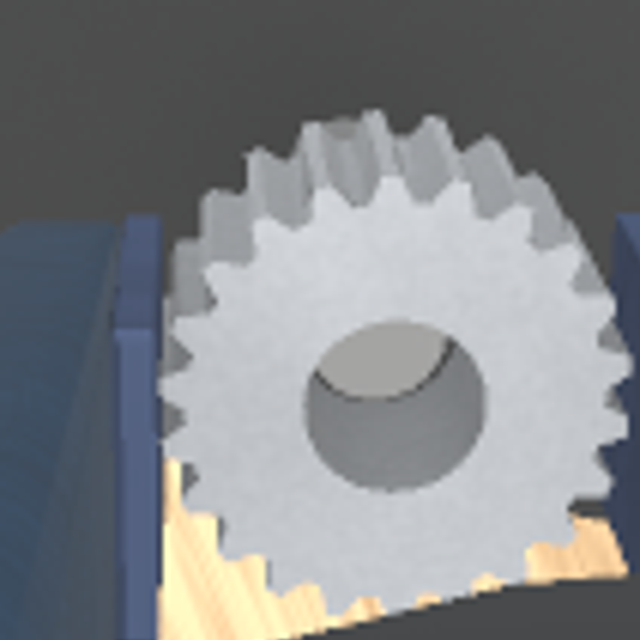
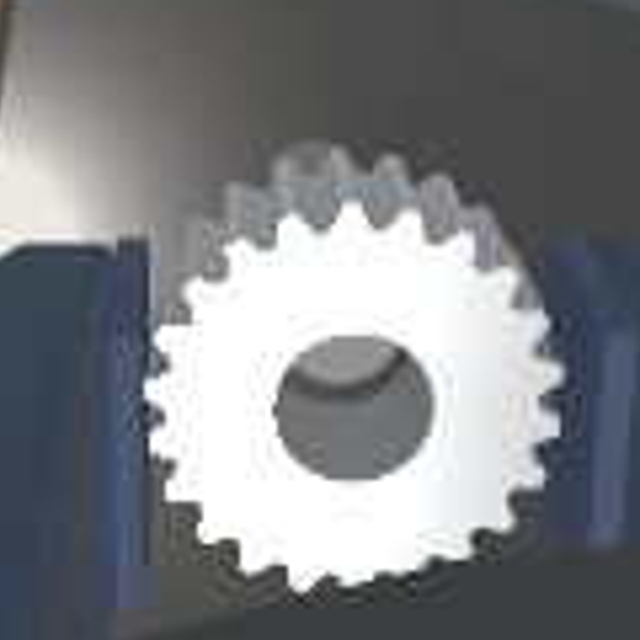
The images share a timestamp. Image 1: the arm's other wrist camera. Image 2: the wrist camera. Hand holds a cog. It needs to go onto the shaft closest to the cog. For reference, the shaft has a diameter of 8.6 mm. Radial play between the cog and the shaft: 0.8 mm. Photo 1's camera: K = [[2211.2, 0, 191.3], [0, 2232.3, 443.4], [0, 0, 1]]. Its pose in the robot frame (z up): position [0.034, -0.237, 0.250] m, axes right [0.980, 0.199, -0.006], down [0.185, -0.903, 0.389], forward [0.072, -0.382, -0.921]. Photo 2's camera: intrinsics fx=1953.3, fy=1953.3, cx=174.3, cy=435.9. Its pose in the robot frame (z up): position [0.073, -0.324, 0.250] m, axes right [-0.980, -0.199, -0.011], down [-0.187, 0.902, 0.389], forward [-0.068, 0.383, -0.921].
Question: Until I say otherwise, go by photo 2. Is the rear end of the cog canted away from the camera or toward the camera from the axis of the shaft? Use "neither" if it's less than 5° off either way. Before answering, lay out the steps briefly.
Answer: If it were straight, the cog would be seen about 20° from end-on
It's seen about 20° from end-on
Its rear end leans 20 - 20 = 0°
Final answer: neither

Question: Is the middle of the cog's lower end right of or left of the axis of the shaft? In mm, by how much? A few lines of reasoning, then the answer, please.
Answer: Leading end at (340, 335), shaft at (340, 325)
Gap along the axis ≈ 0.2 mm
Pushed straight on, it lands at (340, 334)
Its miss has a component of 1.9 px left
Scale that way ≈ 14.48 px/mm
Offset = 1.9 / 14.48 = 0.1 mm
Final answer: left, 0.1 mm
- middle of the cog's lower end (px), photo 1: (376, 324)
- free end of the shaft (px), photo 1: (375, 333)
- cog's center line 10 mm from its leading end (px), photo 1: (389, 384)
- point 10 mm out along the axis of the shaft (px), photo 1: (388, 394)
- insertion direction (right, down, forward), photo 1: [0.01, -0.39, 0.92]
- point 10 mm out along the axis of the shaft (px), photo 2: (350, 377)
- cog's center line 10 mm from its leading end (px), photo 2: (350, 388)
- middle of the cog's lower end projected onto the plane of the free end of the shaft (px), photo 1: (376, 323)
